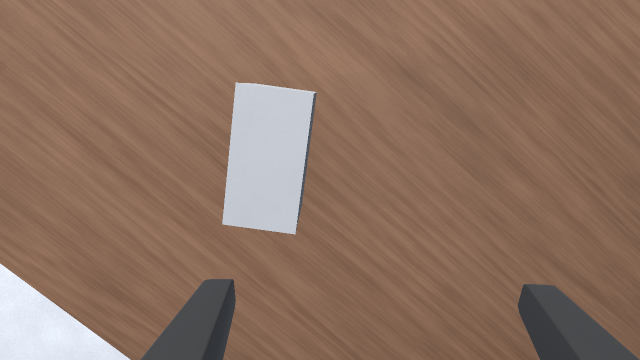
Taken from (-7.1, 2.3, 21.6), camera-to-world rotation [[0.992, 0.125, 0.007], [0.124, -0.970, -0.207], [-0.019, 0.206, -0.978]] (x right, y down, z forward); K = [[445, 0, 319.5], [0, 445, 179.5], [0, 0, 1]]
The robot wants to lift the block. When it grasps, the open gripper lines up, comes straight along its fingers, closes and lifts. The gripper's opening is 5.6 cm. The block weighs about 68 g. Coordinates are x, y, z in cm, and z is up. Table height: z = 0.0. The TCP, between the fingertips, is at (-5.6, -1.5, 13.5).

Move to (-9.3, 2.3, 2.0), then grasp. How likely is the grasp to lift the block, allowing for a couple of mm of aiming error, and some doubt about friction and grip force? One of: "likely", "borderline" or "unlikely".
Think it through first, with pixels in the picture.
Open fingertips: (212, 79) and (341, 80)
Their height above the table: 2.0 cm
Way in: clear.
The fingers overlap it by 2.6 cm from their tips.
Width at the pads: 3.0 cm
Once gripped, the pads press on it head-on.
Weight: about 68 g
Center of mass: (273, 152)
The pads can hold that.
Answer: likely

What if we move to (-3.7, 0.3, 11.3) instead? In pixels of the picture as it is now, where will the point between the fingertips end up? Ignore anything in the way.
(461, 190)

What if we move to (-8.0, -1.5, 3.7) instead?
(294, 177)
